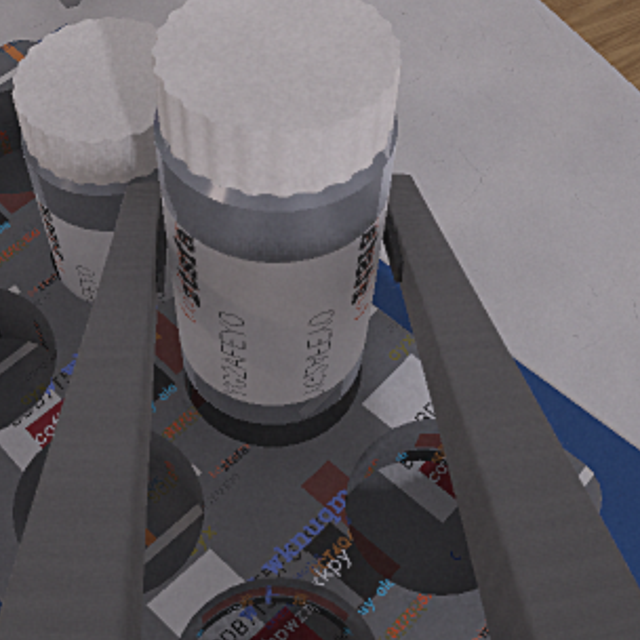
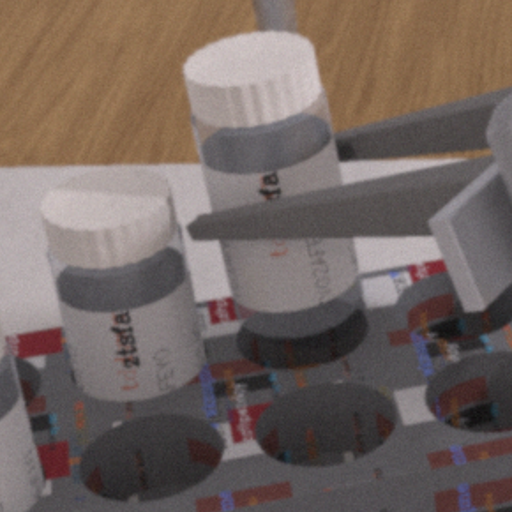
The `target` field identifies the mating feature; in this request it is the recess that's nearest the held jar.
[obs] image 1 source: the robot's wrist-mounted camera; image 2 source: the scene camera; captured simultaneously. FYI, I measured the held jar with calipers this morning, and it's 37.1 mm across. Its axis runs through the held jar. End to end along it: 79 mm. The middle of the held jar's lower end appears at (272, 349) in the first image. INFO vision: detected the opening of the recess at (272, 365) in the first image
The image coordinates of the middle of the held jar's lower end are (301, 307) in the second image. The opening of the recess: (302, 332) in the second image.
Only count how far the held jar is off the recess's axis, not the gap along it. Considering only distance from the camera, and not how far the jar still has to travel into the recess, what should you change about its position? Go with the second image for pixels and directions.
Move it farther from the camera

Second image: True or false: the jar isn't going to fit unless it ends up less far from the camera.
False

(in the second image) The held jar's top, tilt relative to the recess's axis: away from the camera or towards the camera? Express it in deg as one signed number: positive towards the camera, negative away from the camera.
-2.0
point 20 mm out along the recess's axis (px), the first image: (274, 318)
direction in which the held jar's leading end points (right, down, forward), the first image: [0.02, 0.73, 0.68]
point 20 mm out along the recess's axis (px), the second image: (293, 274)
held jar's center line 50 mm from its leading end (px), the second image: (268, 154)
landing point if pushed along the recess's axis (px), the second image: (305, 333)
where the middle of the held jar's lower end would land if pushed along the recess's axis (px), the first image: (271, 369)
